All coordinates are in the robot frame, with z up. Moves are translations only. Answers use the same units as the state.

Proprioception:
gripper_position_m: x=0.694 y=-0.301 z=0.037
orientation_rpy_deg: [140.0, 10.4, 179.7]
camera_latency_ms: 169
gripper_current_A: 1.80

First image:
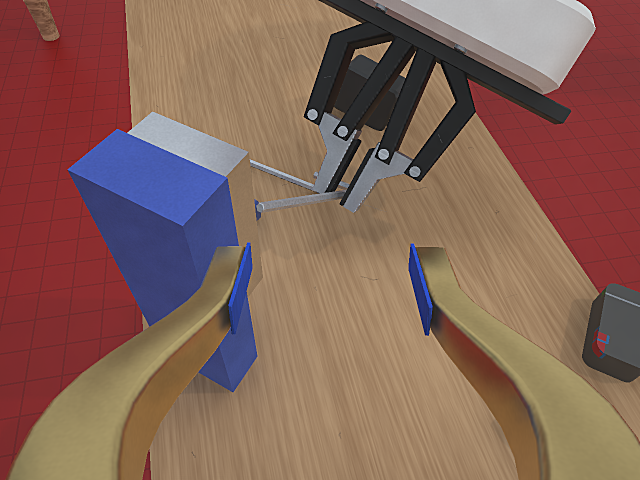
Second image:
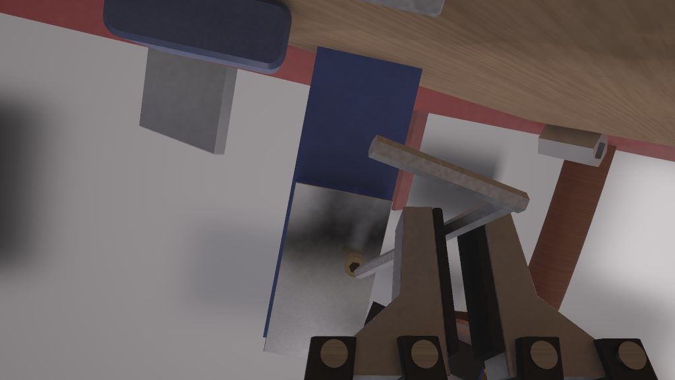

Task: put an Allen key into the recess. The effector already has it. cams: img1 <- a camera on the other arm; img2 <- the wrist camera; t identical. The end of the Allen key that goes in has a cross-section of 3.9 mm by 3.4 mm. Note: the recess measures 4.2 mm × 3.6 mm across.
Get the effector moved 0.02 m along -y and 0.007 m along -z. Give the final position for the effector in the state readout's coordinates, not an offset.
x=0.694 y=-0.321 z=0.030

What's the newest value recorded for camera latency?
169 ms
